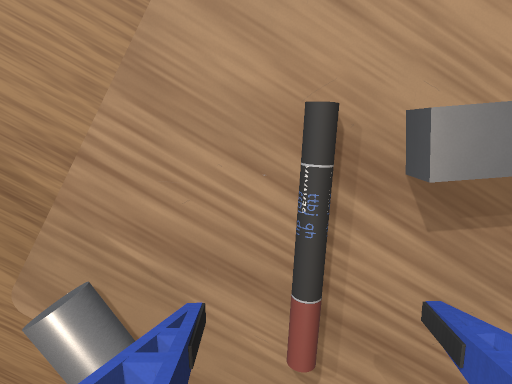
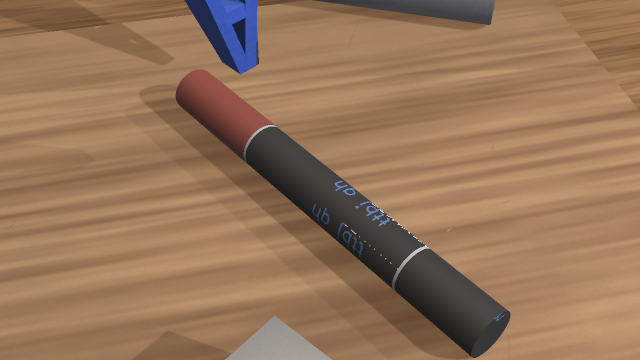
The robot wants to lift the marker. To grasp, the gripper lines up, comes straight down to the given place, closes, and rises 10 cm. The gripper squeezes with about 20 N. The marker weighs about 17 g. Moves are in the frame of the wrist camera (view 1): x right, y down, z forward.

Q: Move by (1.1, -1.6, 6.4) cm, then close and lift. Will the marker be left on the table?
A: No

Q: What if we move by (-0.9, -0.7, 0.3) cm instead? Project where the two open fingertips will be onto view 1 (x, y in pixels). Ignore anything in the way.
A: (179, 289) and (389, 287)

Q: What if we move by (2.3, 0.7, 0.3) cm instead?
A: (277, 330) and (488, 329)

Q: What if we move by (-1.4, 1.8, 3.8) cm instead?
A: (186, 321) and (345, 320)
